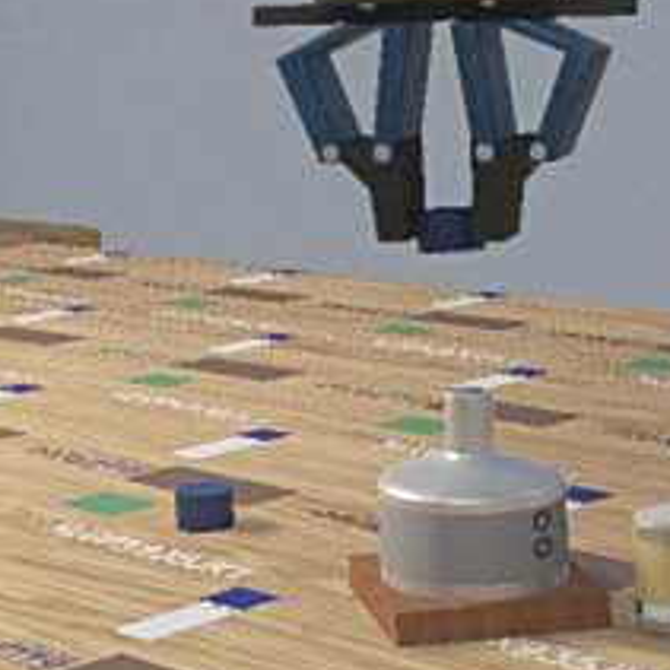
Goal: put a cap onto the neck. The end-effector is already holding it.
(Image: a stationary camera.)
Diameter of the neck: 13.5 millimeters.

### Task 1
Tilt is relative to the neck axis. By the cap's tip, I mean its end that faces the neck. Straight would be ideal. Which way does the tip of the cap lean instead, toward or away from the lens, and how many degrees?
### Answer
Toward the lens, 9.8°
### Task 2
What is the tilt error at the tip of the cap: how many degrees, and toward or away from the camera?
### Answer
9.8° toward the camera
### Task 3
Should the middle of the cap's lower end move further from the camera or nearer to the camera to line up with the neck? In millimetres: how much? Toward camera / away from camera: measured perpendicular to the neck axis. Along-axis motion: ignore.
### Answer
Unclear from this view: somewhere between 16.0 mm nearer and 3.0 mm further. I'd look again from closer, or from another side.
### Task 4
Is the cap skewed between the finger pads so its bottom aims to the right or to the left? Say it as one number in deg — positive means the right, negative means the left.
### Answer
3.7
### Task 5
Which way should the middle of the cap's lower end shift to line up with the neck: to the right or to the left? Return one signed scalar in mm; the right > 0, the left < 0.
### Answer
3.3
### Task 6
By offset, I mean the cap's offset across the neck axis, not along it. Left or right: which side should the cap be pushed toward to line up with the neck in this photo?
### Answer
right
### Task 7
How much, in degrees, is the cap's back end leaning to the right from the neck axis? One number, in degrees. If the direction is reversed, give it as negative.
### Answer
-1.4
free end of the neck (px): [468, 390]
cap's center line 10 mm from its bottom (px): [449, 216]
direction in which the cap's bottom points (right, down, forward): [0.05, 0.99, -0.13]
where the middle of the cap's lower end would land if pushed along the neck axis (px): [456, 386]
